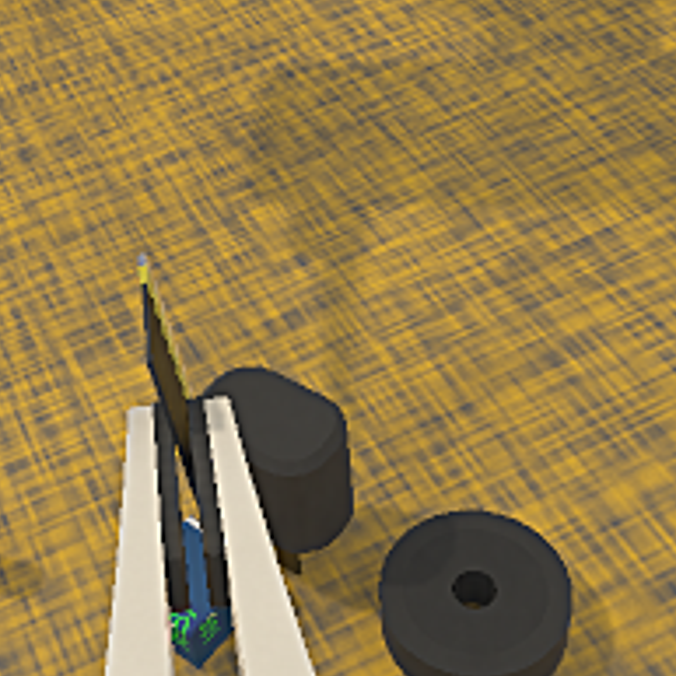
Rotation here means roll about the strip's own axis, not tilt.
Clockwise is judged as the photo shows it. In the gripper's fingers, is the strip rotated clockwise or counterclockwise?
counterclockwise

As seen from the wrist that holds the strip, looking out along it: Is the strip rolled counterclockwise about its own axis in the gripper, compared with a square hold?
yes

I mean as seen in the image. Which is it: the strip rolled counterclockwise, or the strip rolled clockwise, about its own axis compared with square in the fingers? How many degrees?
counterclockwise, 11 degrees

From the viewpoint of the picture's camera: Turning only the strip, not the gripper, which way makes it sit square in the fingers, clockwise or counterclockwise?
clockwise
